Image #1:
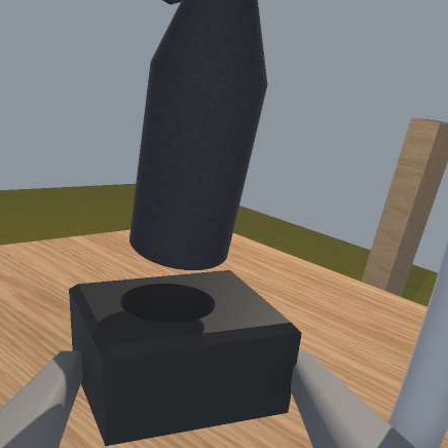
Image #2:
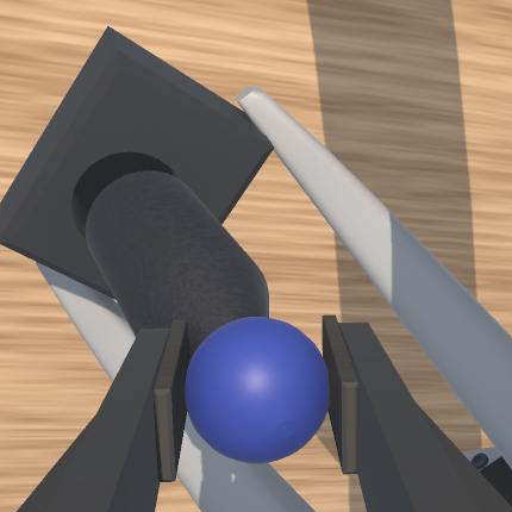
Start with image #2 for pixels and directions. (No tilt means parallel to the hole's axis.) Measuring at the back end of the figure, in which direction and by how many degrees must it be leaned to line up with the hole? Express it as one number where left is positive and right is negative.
+9°

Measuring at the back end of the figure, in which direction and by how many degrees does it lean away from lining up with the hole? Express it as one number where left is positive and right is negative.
-9°

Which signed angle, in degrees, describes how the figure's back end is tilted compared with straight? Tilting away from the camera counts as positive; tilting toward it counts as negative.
+2°

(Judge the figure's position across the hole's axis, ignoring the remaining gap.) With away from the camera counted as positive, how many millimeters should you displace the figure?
0.7 mm

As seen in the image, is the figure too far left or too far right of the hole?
Too far right

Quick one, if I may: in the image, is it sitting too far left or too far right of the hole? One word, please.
right
